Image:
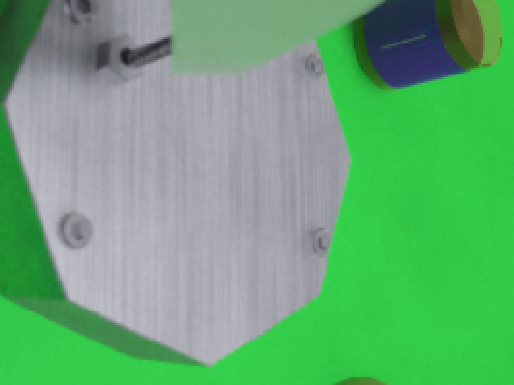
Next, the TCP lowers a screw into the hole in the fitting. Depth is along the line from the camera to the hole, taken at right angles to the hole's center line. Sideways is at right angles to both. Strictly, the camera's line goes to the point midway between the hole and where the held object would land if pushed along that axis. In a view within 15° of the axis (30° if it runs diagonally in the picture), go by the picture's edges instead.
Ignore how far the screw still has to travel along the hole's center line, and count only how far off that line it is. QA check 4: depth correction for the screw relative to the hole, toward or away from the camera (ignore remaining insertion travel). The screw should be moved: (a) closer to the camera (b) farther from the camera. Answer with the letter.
b
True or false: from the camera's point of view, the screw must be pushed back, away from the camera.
True
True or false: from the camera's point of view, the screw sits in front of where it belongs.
True
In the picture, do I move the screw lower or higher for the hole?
Move it higher in the picture.
